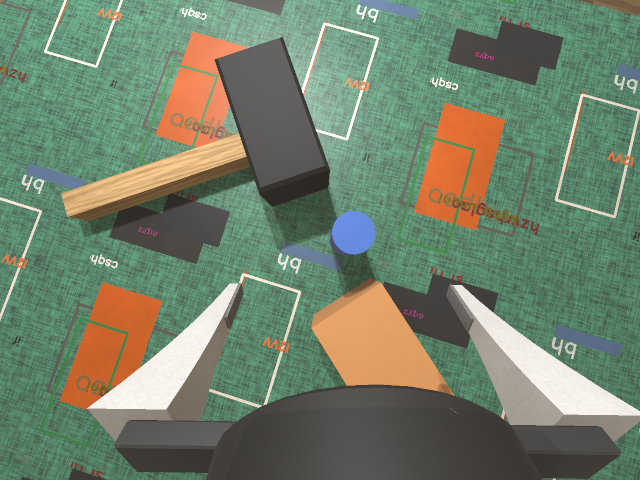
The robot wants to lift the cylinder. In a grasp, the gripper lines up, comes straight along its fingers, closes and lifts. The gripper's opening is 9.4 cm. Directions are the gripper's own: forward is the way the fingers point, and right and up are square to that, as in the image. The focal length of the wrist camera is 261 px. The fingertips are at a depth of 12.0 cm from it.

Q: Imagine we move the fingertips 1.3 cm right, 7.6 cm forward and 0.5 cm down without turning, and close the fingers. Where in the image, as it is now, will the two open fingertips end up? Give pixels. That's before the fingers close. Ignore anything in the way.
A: (290, 222) and (421, 223)

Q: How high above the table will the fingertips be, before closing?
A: 5.6 cm

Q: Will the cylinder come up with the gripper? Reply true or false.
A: true
